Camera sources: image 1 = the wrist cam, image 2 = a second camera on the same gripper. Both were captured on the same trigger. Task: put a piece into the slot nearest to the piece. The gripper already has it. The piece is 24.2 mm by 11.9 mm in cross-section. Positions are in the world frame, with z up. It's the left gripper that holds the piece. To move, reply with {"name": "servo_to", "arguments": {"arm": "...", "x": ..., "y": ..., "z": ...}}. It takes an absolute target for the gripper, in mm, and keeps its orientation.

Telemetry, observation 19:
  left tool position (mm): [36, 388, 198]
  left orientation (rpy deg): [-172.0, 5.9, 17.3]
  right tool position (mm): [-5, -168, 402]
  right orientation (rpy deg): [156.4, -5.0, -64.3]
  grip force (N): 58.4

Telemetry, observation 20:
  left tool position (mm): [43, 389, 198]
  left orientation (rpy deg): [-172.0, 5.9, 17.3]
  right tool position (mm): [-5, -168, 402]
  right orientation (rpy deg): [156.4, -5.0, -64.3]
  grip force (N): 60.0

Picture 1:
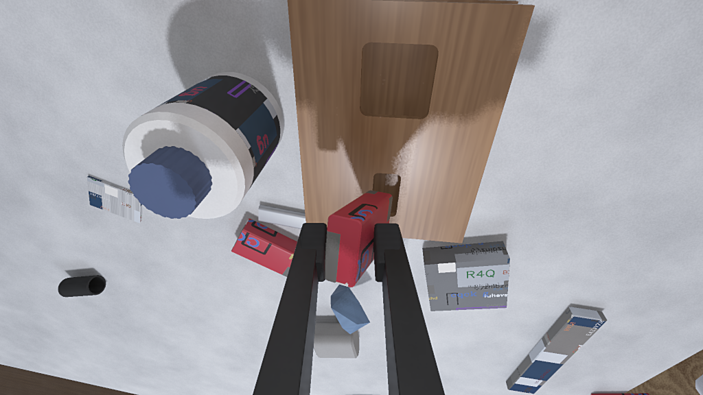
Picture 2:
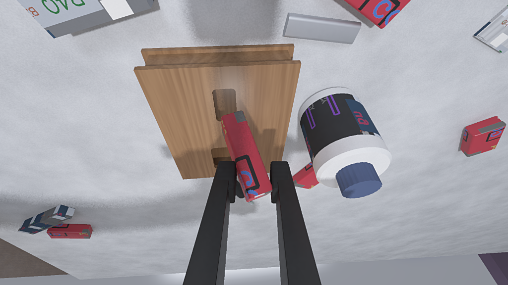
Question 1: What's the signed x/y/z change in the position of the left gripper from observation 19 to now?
[7, 1, 0]
